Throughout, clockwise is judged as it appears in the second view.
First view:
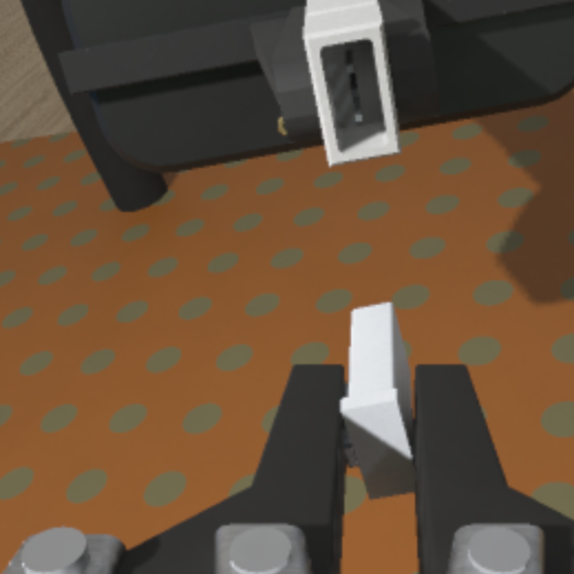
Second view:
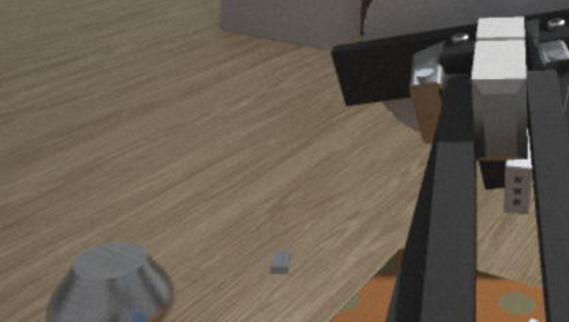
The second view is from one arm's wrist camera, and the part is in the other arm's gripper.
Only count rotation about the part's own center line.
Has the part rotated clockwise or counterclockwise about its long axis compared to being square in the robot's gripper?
Clockwise
